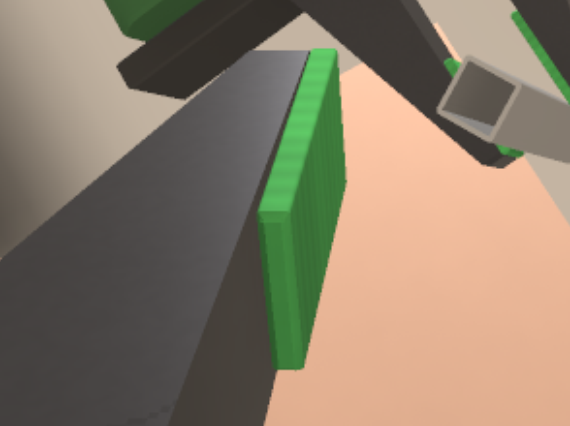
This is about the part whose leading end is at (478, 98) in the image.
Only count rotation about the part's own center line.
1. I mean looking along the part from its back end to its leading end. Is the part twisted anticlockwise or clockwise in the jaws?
Clockwise

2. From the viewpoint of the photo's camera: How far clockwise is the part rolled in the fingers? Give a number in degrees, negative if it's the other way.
-27
